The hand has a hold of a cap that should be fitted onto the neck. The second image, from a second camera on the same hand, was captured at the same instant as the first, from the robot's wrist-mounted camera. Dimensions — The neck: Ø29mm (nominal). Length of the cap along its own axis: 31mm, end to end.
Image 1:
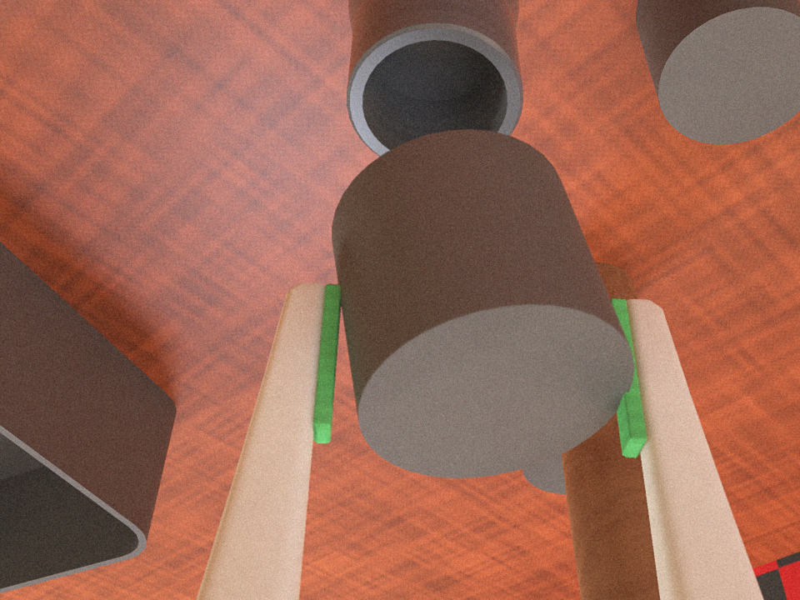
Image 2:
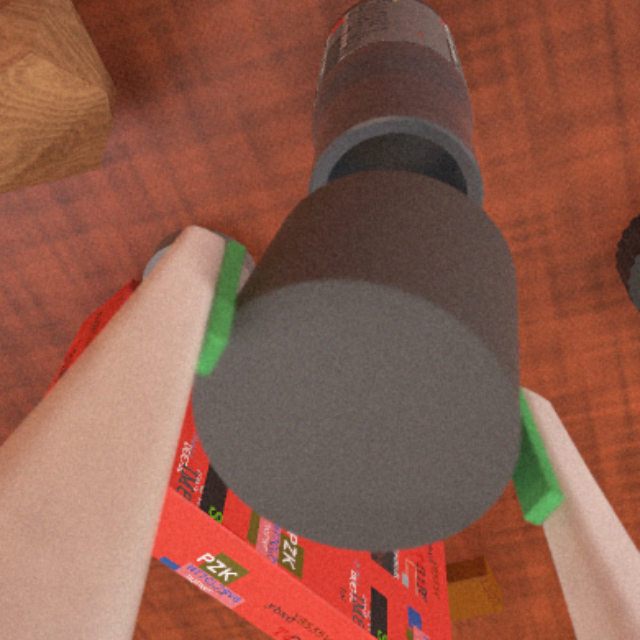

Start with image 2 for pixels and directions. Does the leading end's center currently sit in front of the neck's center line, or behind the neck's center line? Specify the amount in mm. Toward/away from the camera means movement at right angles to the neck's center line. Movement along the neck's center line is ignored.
1.3 mm in front
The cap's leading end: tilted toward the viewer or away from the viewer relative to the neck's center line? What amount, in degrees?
6° away
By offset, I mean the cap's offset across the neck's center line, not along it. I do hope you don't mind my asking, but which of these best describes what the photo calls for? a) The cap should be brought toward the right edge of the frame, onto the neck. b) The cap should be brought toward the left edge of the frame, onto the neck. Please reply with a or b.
a
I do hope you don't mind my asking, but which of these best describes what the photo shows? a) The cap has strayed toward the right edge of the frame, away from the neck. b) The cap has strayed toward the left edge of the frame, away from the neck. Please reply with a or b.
b
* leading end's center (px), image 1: [449, 224]
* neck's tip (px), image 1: [434, 104]
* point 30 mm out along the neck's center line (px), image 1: [436, 227]
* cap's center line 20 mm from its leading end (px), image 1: [477, 329]
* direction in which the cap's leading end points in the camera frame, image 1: [-0.15, -0.73, 0.67]
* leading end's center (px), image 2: [388, 289]
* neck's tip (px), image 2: [395, 201]
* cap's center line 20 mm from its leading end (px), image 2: [366, 368]
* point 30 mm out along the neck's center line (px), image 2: [399, 301]
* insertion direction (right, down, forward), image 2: [0.06, -0.58, 0.82]
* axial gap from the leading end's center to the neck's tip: 28.9 mm
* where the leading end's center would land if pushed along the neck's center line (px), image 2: [386, 195]
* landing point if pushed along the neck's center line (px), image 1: [445, 107]
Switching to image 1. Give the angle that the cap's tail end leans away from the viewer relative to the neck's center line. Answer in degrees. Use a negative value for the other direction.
2
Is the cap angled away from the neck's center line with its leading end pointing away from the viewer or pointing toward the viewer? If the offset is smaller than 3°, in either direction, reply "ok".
ok
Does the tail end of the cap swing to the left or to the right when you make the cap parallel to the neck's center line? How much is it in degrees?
10° left
